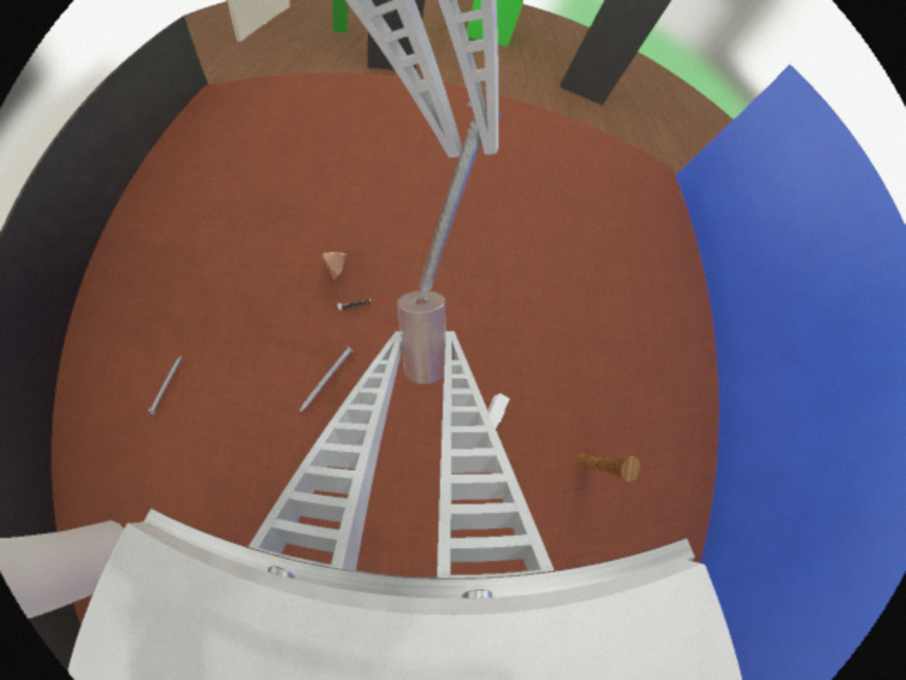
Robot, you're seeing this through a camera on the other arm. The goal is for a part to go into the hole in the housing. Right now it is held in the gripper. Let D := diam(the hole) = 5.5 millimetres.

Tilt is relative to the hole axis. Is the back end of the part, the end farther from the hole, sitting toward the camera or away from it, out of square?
Toward the camera
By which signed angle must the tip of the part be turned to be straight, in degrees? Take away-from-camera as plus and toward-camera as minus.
-9°
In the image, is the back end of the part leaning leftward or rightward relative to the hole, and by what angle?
Rightward, 16°
